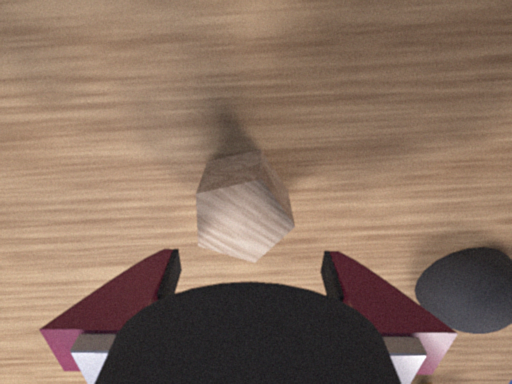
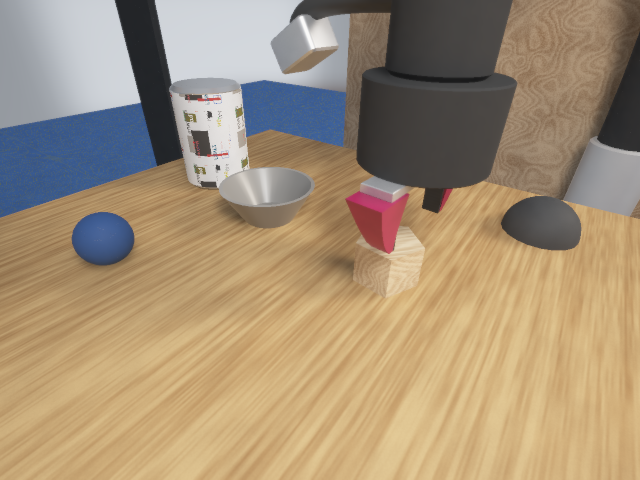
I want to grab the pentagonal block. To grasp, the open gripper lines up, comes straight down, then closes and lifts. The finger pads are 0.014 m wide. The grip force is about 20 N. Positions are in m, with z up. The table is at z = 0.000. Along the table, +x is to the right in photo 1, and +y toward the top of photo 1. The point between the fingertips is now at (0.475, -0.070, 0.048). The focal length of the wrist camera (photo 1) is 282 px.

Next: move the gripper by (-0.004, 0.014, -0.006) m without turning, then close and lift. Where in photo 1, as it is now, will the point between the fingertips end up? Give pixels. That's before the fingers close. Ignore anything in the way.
(242, 228)

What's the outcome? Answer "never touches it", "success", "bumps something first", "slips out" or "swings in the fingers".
never touches it

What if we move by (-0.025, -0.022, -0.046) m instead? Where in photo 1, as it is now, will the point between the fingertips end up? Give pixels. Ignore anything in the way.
(213, 235)

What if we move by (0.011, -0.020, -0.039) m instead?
(270, 239)
